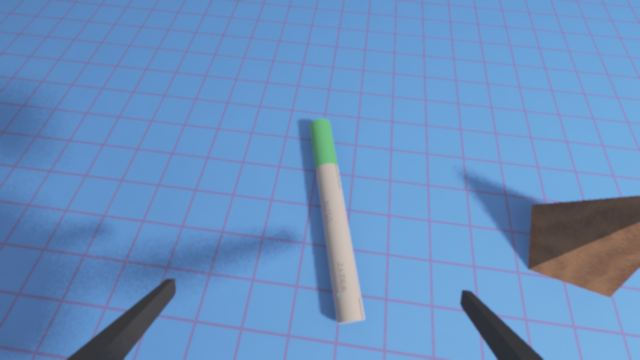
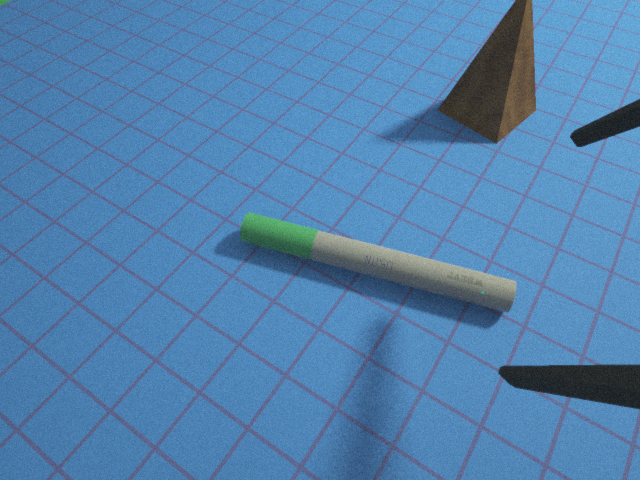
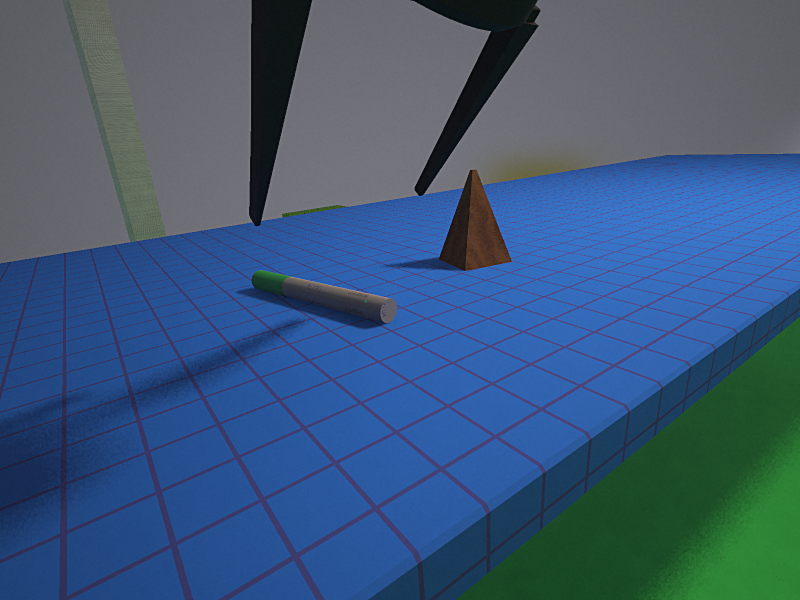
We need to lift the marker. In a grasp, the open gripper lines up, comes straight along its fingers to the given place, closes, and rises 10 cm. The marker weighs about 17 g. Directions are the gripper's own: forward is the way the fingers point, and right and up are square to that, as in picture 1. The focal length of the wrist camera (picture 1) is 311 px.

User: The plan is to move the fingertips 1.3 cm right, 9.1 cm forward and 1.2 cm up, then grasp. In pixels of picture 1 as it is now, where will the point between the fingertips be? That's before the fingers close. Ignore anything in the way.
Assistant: (340, 198)

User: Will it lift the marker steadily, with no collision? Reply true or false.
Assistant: false
